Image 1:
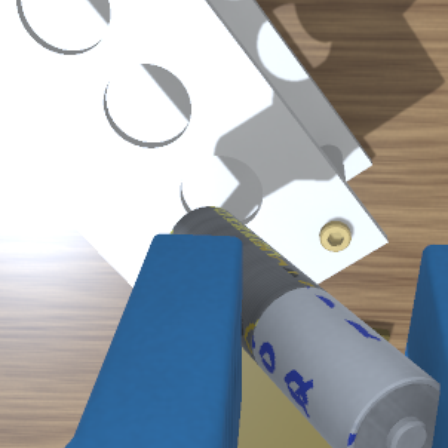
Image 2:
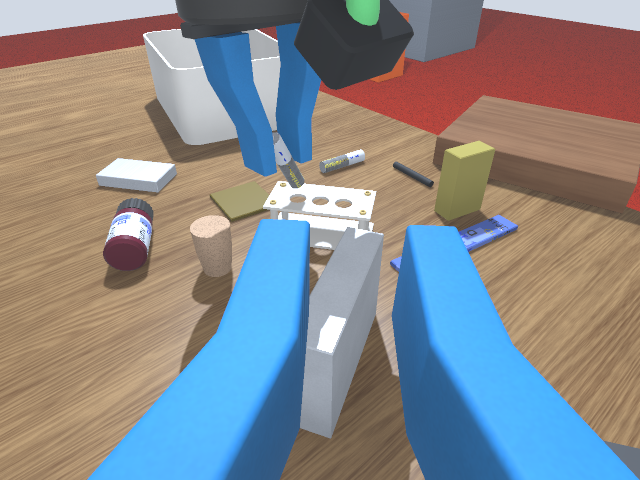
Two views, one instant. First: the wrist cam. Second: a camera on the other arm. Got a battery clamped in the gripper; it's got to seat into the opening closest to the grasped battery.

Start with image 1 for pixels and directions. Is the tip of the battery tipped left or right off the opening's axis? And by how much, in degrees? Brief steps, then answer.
Tip at (203, 243)
30 mm back along its center line: (319, 354)
If it were straight, that would be at (173, 397)
The difference has a component of 135.8 px right
At about 10.16 px/mm, that's 135.8 / 10.16 = 13.4 mm
Its back end leans asin(13.4 / 30) = 27° that way, so its tip points left
Final answer: Left, 27°
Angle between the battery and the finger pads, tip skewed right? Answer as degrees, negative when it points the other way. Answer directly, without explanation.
-28
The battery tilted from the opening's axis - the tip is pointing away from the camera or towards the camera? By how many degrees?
Away, 12°
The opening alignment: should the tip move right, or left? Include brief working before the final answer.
Tip at (203, 243), opening at (221, 194)
Gap along the axis ≈ 10.9 mm
Pushed straight in, it lands at (211, 205)
Its miss has a component of 8.2 px left
Scale that way ≈ 7.14 px/mm
Offset = 8.2 / 7.14 = 1.1 mm
Final answer: Right
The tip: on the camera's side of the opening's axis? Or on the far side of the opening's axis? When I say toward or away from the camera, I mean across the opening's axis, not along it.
Far side
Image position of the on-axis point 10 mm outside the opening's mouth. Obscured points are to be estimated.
(215, 228)
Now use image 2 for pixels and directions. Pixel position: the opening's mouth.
(297, 198)
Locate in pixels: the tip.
(297, 182)
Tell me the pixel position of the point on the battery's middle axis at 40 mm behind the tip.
(274, 143)
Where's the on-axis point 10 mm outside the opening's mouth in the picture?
(297, 185)
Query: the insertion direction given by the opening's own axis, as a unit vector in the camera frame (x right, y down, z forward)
[0.00, 0.80, 0.60]
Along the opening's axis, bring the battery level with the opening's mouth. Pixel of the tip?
(298, 196)
